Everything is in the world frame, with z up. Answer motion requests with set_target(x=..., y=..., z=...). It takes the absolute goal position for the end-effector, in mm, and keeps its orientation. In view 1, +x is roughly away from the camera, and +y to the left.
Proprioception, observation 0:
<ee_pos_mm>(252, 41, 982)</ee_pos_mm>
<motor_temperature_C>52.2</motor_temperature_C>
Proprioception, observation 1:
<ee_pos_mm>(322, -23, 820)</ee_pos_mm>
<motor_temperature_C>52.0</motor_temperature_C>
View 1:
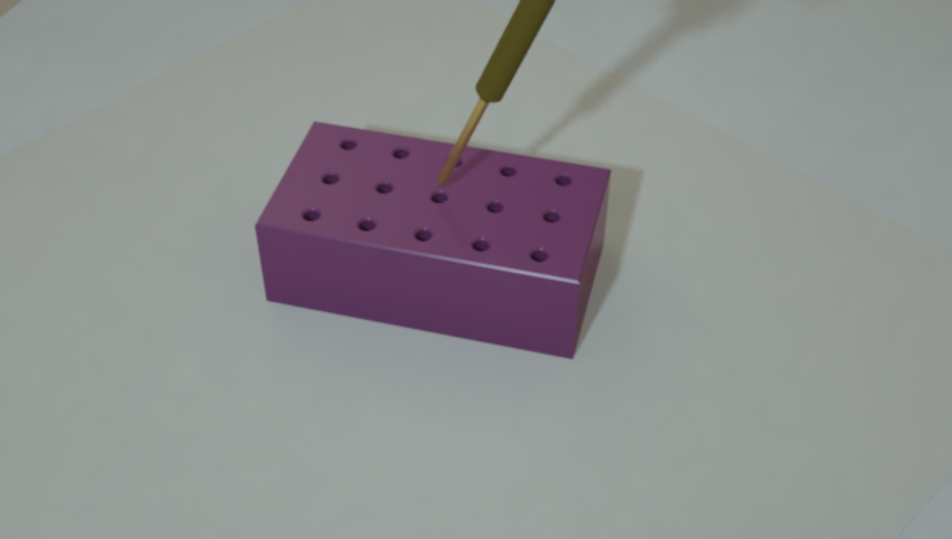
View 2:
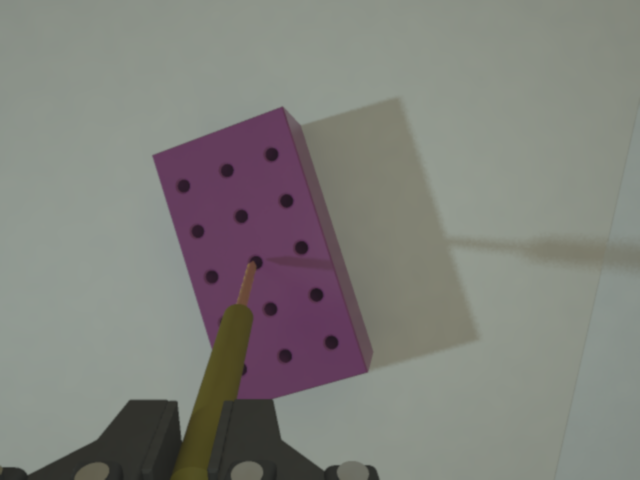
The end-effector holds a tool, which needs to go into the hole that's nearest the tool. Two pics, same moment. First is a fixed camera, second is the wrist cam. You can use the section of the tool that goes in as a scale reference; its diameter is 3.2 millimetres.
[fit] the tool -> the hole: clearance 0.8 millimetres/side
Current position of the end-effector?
(322, -23, 820)
